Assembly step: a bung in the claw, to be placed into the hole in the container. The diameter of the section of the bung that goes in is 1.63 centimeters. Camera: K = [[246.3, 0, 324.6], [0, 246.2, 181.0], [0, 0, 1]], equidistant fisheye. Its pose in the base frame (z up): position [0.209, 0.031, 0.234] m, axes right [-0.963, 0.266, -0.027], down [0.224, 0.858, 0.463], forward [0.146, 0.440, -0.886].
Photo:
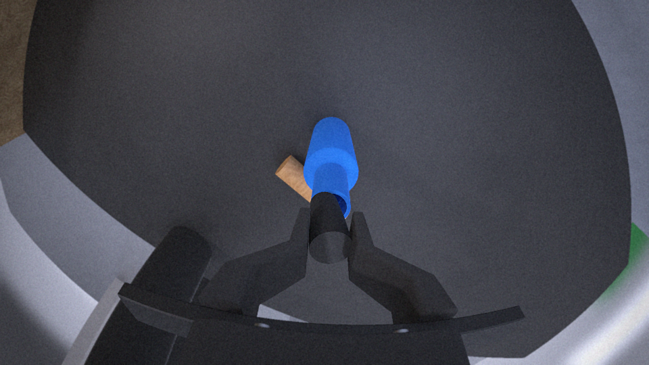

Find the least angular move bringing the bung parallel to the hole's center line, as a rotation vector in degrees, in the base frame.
[2, 7, 0]
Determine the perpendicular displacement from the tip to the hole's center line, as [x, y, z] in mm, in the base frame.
[-2.1, 4.8, 0.0]
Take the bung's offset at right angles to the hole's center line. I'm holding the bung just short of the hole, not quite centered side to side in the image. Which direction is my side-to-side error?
Leftward.
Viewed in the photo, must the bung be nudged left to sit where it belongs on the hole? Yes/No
No
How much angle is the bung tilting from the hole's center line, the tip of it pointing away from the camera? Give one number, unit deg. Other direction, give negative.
0
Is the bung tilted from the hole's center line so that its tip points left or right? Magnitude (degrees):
7° left
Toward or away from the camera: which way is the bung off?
Toward the camera
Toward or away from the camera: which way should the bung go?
Away from the camera
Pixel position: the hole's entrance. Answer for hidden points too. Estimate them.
(330, 207)
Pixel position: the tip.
(323, 203)
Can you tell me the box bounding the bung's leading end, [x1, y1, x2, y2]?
[310, 191, 337, 214]
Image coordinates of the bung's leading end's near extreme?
(324, 191)
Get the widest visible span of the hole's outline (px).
33
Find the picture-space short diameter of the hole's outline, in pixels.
27
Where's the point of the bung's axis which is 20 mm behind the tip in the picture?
(327, 228)
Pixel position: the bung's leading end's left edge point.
(310, 204)
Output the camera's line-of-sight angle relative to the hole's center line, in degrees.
34
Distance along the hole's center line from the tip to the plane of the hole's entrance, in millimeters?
2.7 mm
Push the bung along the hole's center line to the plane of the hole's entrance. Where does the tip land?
(323, 200)
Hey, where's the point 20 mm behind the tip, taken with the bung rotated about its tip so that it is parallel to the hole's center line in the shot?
(322, 228)
